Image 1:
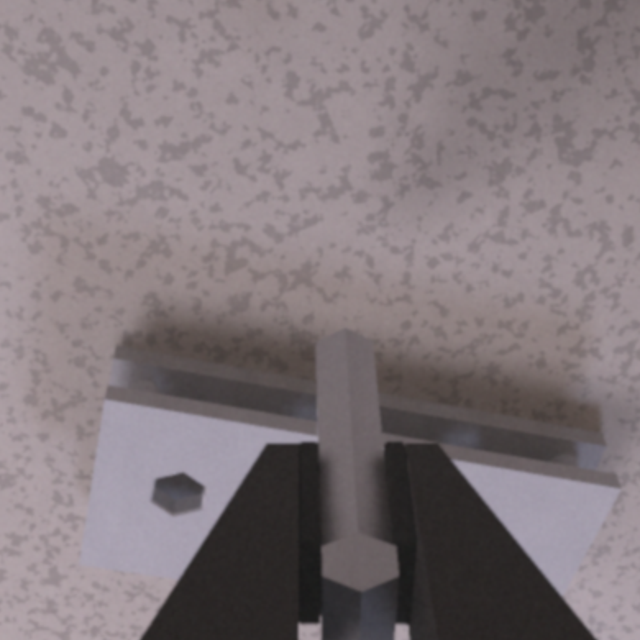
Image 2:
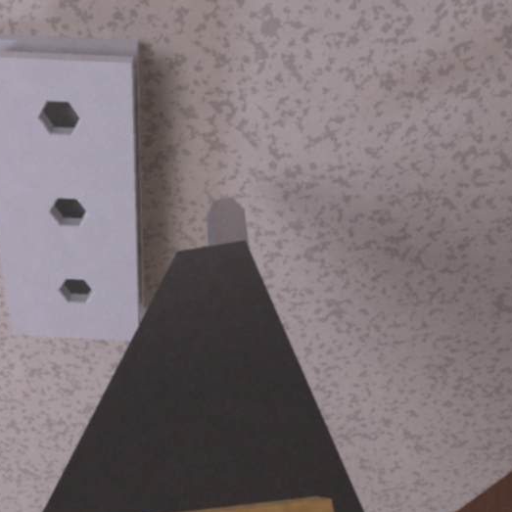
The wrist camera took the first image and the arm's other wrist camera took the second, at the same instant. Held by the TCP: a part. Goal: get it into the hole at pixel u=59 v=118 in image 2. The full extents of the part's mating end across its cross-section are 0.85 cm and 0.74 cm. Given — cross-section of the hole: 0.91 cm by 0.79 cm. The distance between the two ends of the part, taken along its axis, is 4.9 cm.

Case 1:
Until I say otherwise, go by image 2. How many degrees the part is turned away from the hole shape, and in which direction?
13° counterclockwise
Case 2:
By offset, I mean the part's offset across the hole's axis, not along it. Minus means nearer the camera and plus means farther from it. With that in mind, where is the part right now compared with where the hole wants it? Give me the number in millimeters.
+9 mm
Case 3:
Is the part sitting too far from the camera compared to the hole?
Yes
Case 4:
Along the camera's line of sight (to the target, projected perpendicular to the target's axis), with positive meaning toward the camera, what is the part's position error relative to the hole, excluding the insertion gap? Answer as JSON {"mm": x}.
{"mm": -9}
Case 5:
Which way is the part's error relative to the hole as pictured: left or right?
Right
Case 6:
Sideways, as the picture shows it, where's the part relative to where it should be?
Too far right
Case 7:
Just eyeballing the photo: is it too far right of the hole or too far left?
It's too far right.
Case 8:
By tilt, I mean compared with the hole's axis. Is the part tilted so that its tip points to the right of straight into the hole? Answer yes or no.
no
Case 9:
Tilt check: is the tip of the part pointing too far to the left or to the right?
left
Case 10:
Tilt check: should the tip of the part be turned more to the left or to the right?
right
